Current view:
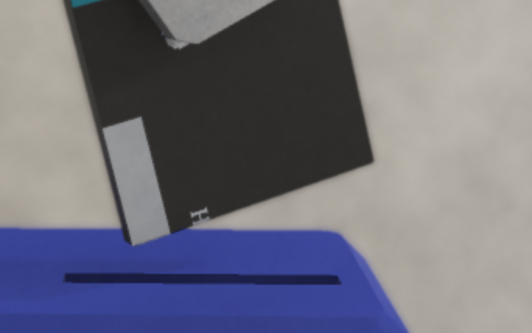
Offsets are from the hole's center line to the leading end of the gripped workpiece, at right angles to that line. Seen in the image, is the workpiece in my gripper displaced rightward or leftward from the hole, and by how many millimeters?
Rightward, 5 mm
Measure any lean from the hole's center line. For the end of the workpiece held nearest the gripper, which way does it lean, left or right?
left
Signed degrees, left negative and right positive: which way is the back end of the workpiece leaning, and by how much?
-14.0°
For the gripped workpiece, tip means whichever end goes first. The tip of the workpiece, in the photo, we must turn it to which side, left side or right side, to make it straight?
left
